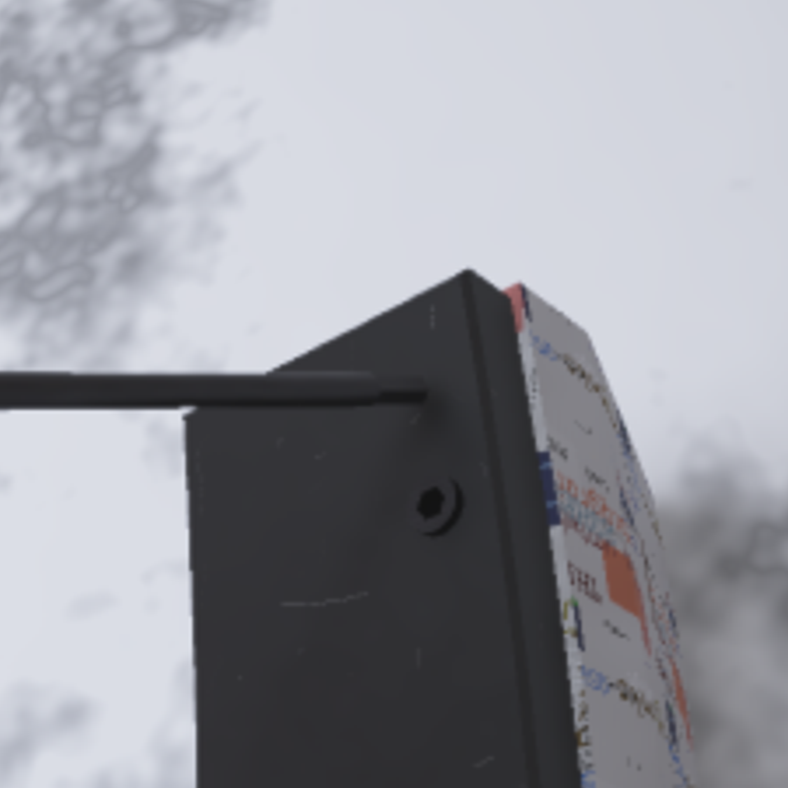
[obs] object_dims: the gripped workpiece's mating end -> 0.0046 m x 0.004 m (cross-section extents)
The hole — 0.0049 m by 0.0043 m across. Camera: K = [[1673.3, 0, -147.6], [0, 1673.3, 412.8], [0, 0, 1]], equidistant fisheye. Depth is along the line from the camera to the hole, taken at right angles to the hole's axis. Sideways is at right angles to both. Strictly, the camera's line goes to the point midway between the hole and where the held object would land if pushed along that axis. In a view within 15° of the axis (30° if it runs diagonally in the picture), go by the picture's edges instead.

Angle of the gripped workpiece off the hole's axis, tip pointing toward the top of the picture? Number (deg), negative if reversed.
21
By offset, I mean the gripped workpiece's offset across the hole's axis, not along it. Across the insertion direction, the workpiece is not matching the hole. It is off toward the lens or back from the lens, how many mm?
Back from the lens, 11.5 mm.
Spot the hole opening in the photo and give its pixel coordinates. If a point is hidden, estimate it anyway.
(430, 503)
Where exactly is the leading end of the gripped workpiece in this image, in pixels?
(419, 390)
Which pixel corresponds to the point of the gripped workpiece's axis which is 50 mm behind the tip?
(134, 390)
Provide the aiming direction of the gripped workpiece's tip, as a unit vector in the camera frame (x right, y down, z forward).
[0.90, -0.01, 0.43]
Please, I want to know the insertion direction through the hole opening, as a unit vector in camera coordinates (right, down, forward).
[0.79, 0.34, 0.50]
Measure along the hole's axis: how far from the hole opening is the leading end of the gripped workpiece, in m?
0.0009 m
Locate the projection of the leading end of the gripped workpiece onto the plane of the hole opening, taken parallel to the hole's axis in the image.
(422, 392)
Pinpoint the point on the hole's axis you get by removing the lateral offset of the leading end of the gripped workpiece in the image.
(427, 501)
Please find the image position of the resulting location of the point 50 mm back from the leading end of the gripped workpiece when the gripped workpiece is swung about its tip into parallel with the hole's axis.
(180, 248)
